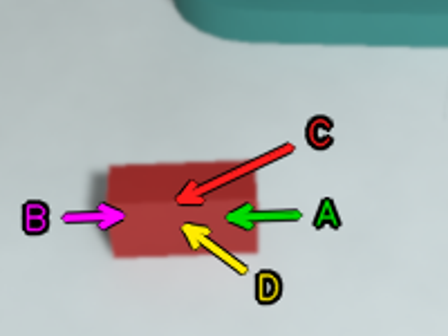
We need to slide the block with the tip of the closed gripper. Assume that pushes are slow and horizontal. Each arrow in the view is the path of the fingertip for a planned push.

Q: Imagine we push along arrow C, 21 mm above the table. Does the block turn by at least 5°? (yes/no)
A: yes
